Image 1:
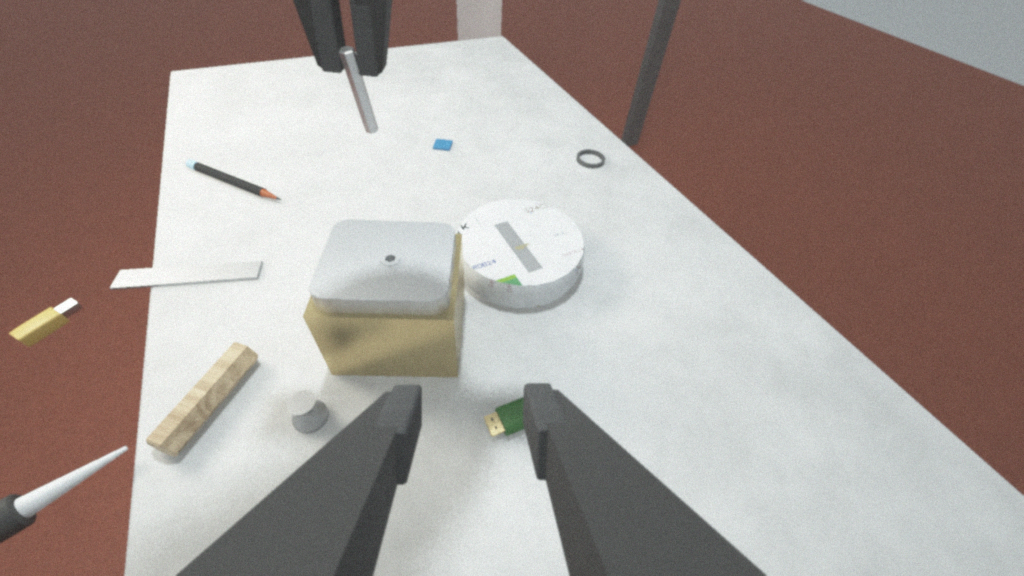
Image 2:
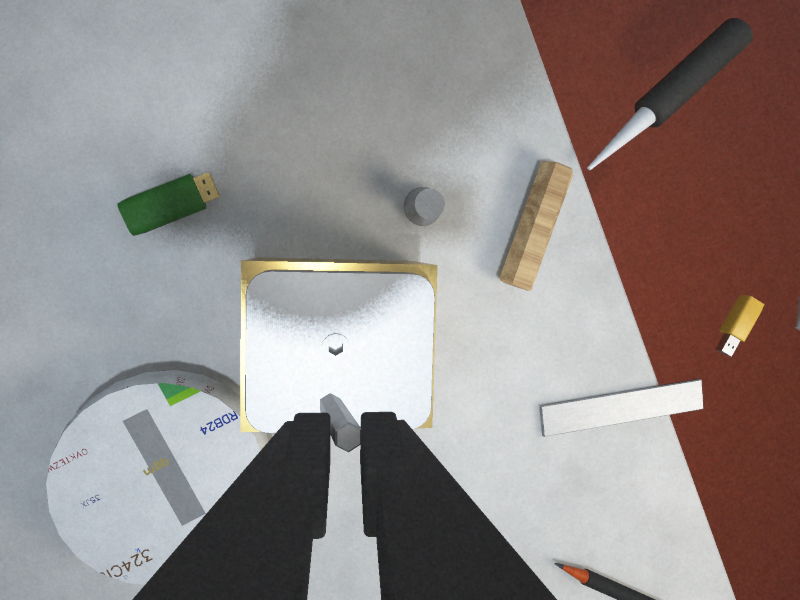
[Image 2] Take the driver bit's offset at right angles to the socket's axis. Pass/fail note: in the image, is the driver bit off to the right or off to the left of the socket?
Off to the left
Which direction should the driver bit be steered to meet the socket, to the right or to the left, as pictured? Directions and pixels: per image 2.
It should be steered to the right.
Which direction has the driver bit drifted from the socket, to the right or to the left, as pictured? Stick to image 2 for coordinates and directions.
It has drifted to the left.
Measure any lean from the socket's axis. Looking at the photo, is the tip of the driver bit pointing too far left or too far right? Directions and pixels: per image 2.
It's pointing too far left.
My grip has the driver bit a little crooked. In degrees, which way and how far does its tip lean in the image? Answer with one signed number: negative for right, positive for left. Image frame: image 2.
5°
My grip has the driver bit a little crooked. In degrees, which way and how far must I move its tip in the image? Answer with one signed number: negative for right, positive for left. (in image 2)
-5°
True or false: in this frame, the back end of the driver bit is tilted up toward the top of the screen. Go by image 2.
True
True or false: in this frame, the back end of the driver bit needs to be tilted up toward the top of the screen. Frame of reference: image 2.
False
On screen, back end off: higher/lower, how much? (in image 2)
Higher, 5°
